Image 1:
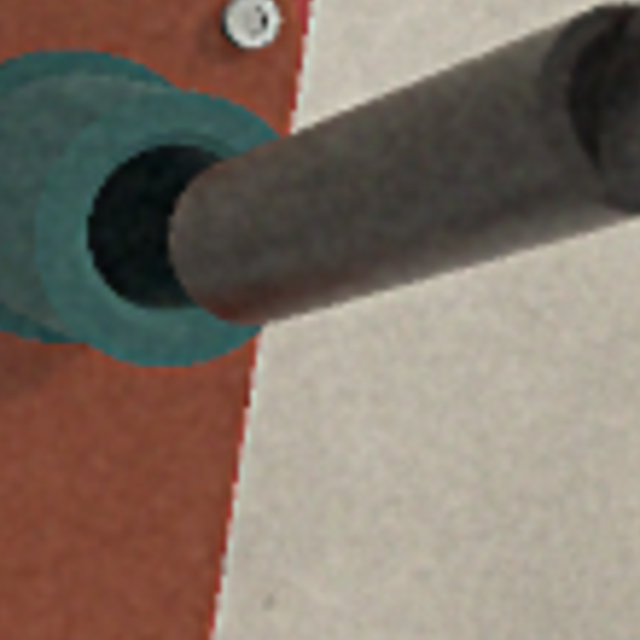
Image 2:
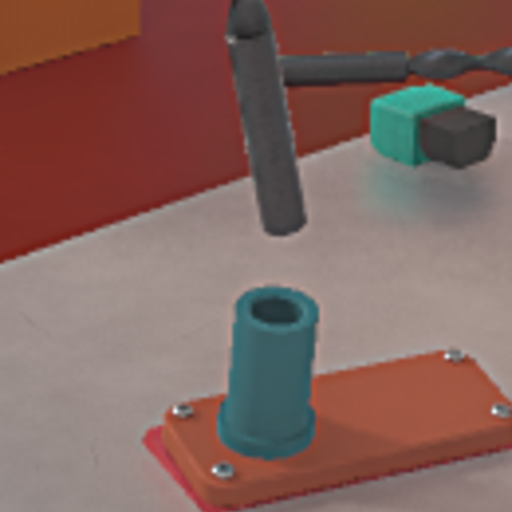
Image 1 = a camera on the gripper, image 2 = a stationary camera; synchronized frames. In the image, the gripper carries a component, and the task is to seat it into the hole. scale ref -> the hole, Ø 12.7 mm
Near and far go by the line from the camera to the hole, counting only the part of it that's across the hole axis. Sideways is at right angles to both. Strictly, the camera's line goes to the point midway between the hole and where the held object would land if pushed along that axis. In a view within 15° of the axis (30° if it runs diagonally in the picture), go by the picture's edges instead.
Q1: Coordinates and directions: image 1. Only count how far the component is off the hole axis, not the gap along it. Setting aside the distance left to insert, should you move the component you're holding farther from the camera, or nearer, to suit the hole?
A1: Farther
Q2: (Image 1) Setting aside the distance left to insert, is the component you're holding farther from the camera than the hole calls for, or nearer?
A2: Nearer
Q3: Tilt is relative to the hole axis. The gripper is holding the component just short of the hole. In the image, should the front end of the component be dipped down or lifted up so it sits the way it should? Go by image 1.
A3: up
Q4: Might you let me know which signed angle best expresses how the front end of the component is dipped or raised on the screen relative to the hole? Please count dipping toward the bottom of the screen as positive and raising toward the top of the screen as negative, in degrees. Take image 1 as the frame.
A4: +13°
